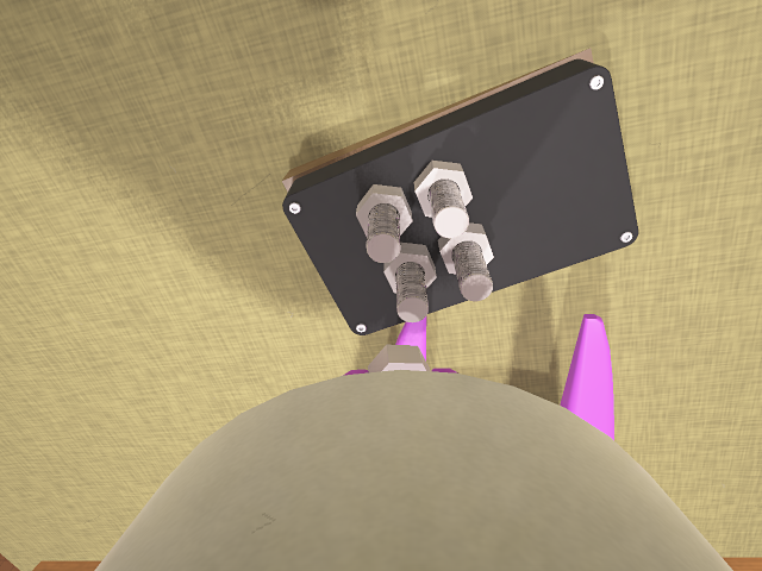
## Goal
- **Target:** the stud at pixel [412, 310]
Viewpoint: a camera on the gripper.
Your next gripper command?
Swing the held hex nut's back end 6° left, pivoting on its leading end. Shift the held hex nut 5.9 mm right and 13.2 mm towards the camera. Then push it straight on.
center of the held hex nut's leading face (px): (398, 366)
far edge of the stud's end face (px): (413, 323)
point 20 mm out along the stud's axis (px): (415, 343)
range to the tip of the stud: 18.1 cm
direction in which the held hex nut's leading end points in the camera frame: [-0.09, -0.50, 0.86]
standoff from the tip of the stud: 15.6 mm
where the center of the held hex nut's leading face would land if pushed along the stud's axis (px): (398, 339)
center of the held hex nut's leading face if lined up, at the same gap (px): (414, 335)
